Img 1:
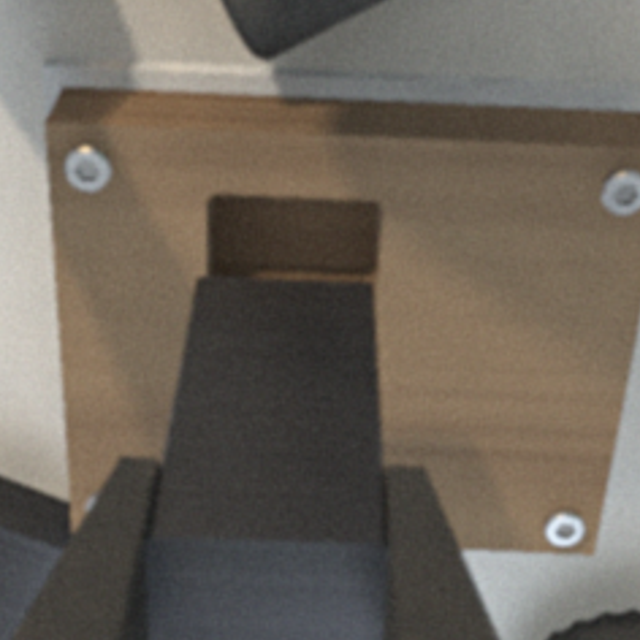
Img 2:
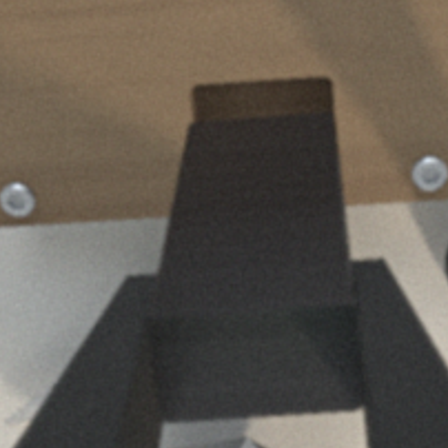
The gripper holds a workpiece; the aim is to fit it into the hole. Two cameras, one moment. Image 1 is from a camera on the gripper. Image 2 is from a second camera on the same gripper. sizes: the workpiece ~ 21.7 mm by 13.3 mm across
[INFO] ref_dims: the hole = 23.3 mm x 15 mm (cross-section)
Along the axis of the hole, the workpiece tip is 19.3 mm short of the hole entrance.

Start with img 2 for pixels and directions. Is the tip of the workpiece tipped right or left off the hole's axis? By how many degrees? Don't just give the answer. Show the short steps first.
Tip at x=264, y=158
50 mm back along its center line: x=257, y=340
If it were straight, that would be at x=257, y=340
The difference has a component of 0.0 px left
At about 9.23 px/mm, that's 0.0 / 9.23 = 0.0 mm
Its tail end leans asin(0.0 / 50) = 0° that way
Answer: 0°
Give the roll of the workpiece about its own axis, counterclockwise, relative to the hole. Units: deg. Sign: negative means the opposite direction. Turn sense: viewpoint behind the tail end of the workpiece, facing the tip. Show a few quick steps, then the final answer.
Across its tip, its midline runs from x=192, y=164 to x=338, y=153
Matched to the hole, that would run from x=191, y=163 to x=338, y=154
So it's rolled about 1° counterclockwise
Answer: 1
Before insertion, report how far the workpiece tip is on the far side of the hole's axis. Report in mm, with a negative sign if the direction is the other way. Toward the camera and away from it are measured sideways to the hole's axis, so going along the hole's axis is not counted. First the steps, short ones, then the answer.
Img 2: tip at x=264, y=158, hole at x=264, y=123
Img 1: tip at x=284, y=328, hole at x=293, y=250
Let g be the gap along the axis, d the offset away from img 2's camera, and s the offset to the right in img 2
s ≈ 0.3 mm
In img 2 it looks 5.2 mm out along the axis: 0.36 g + 0.93 d = 5.2
In img 1 it looks 9.4 mm out along the axis: 0.4 g - 0.91 d - 0.09 s = 9.4
Solving: g = 19.3 mm, d = -1.9 mm
Answer: -1.9
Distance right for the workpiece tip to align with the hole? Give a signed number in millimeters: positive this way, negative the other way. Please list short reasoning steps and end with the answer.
Tip at x=264, y=158, hole at x=264, y=123
Gap along the axis ≈ 19.3 mm
Pushed straight in, it lands at x=266, y=112
Its miss has a component of 2.1 px right
Scale that way ≈ 6.13 px/mm
Offset = 2.1 / 6.13 = 0.3 mm
Answer: -0.3
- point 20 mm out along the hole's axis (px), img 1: x=289, y=317
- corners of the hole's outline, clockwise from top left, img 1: x=205, y=193, x=384, y=200, x=376, y=305, x=205, y=298
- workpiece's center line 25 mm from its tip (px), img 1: x=277, y=432
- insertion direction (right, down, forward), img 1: [0.02, -0.58, 0.82]
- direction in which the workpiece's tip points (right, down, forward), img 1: [0.02, -0.58, 0.82]
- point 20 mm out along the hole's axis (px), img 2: x=261, y=173
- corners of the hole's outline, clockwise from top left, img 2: x=188, y=84, x=333, y=75, x=337, y=161, x=198, y=170
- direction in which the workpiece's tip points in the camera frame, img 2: [0.01, -0.44, 0.90]
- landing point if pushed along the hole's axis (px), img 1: x=288, y=264
